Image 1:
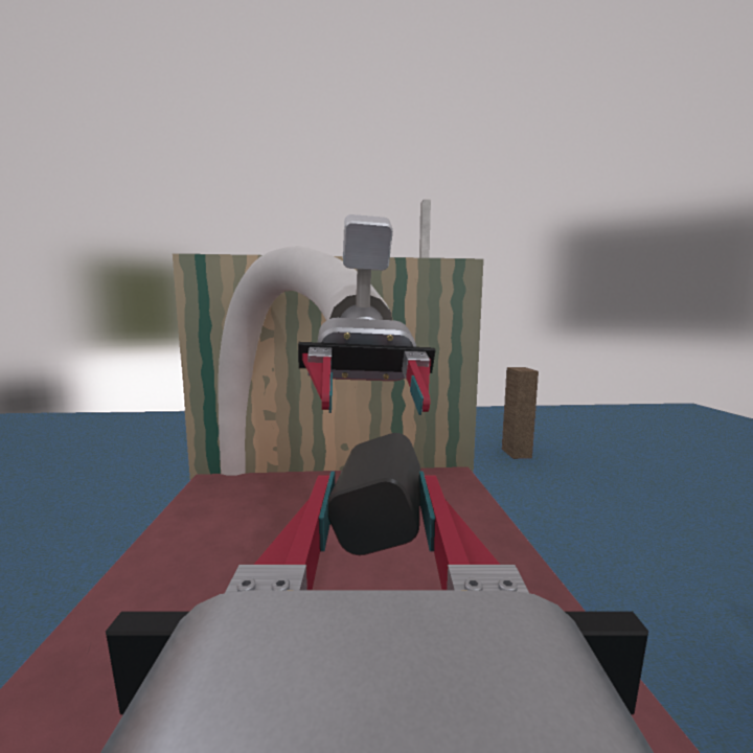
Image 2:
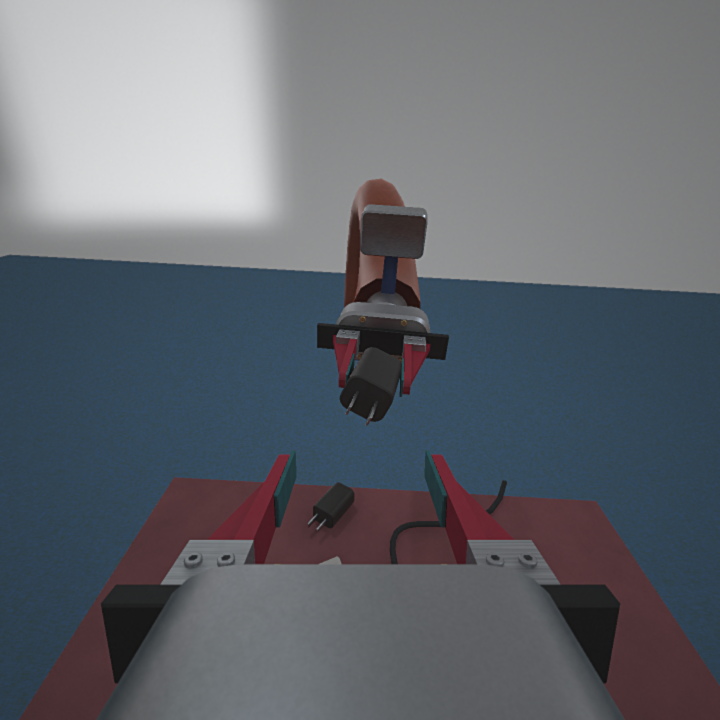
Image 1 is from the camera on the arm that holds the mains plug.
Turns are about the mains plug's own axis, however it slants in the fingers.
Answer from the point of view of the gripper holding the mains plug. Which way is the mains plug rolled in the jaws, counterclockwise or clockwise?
Counterclockwise
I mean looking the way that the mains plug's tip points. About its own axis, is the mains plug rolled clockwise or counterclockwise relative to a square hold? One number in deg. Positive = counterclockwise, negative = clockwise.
21
